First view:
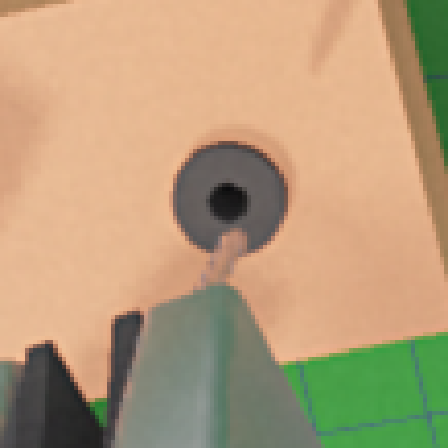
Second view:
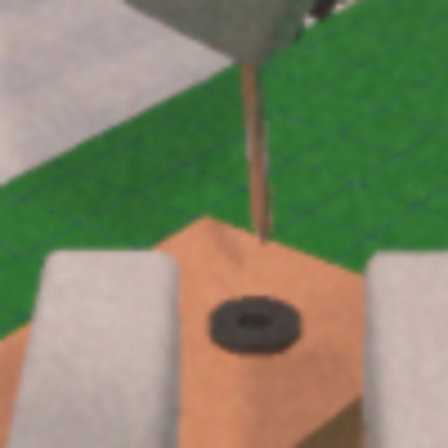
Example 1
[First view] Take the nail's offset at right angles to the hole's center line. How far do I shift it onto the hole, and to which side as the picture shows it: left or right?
1.5 mm to the left
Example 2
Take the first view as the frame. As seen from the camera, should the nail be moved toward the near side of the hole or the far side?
far
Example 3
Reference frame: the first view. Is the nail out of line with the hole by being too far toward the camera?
Yes
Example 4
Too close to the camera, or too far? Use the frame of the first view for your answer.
Too close.
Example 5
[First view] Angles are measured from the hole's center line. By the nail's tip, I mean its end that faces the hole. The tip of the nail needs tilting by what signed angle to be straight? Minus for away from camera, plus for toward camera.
-3.6°
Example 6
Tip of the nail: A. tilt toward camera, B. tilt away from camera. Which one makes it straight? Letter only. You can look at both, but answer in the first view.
B
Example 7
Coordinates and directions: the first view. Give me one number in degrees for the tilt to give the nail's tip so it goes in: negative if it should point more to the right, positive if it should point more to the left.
+5.8°
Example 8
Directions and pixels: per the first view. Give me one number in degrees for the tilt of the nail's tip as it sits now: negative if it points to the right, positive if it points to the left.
-5.8°
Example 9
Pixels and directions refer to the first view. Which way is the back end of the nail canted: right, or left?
It's canted left.
